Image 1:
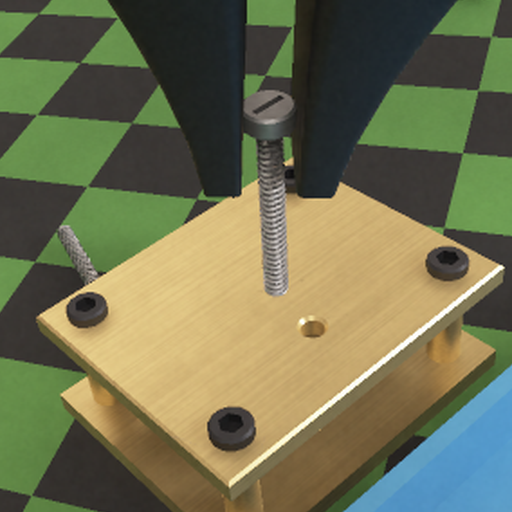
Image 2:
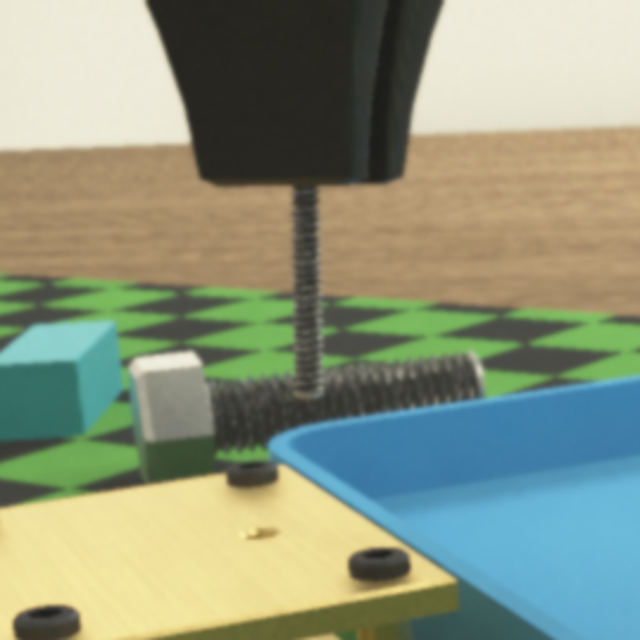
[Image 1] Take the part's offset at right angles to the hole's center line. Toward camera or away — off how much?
9 mm toward the camera.
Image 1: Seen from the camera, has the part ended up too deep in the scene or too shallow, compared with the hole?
Too shallow
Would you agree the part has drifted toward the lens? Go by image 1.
Yes
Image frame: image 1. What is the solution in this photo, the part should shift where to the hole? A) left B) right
B
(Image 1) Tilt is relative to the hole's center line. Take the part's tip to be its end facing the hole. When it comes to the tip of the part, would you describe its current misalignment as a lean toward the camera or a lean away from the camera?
Away
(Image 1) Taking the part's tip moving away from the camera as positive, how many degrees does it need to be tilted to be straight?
-4°
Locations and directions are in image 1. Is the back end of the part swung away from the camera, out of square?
No
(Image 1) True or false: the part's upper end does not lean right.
false
